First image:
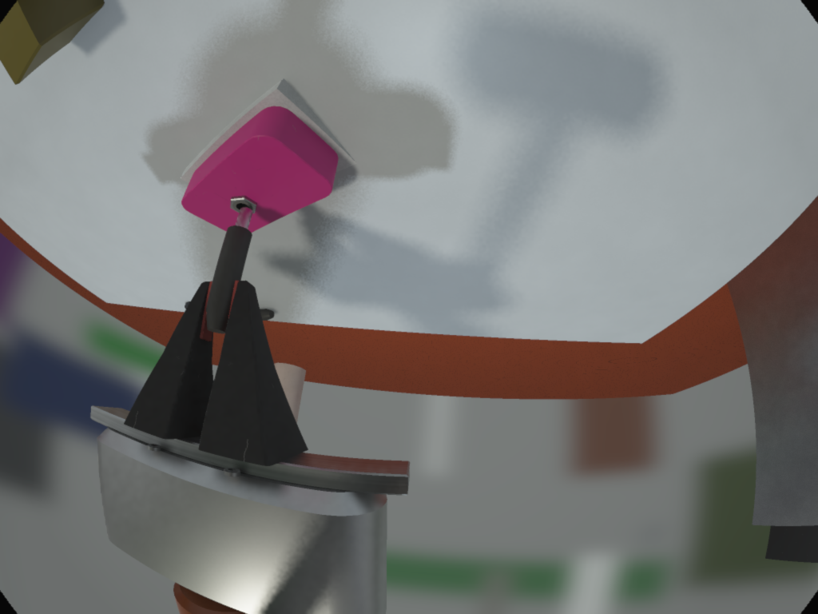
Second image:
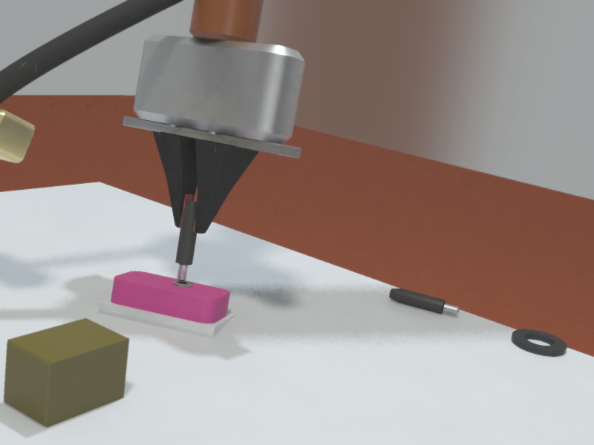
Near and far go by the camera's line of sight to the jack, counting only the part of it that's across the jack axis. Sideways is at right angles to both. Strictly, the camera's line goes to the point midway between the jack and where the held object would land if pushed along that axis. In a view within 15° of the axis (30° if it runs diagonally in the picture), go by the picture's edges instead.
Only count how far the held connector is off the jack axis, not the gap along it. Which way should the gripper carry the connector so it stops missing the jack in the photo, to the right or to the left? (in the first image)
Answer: It should carry it to the left.
